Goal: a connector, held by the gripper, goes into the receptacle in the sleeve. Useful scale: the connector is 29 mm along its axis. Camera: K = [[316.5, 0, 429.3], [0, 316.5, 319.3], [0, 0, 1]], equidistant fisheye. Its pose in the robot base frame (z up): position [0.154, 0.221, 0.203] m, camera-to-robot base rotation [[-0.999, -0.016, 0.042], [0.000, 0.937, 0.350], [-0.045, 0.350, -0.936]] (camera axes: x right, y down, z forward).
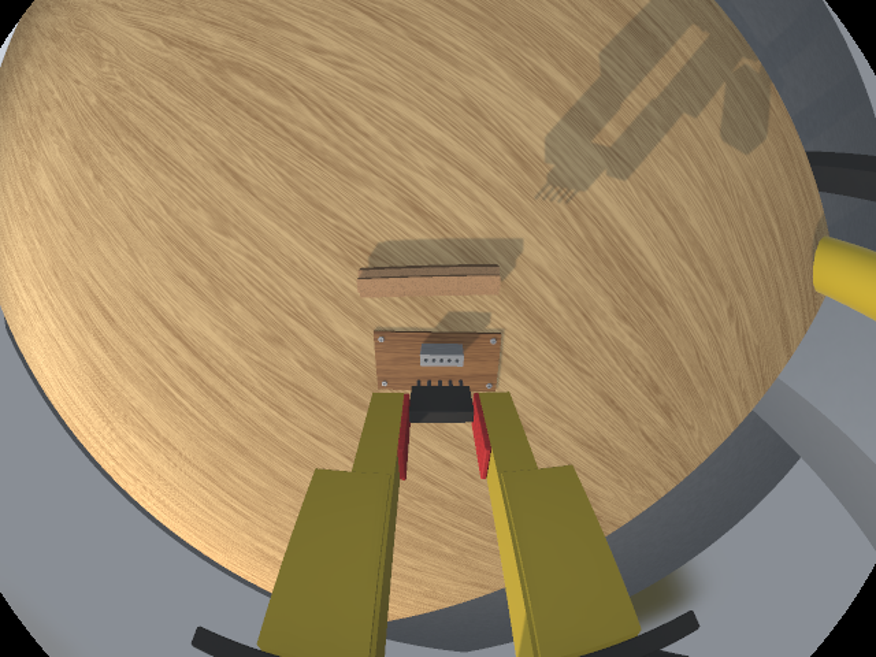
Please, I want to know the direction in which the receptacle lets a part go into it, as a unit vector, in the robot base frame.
[0.00, 0.00, -1.00]

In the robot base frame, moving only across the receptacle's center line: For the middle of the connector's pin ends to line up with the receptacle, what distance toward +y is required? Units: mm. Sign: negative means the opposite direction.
16
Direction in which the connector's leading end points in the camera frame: [0.00, -0.35, 0.94]
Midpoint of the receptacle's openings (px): (441, 360)
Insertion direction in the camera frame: [0.04, -0.35, 0.94]
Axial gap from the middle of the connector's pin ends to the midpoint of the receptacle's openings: 52 mm

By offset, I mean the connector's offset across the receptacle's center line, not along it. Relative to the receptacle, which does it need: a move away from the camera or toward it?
away

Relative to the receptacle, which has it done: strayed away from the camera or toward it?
toward
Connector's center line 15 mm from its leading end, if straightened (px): (439, 398)

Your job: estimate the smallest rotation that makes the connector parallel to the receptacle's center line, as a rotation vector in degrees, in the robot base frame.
[0, 3, 0]
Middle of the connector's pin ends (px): (439, 381)

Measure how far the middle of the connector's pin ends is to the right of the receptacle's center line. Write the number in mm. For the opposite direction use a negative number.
-1

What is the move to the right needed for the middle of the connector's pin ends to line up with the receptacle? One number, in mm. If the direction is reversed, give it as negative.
1

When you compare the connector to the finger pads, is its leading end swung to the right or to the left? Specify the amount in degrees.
0 degrees
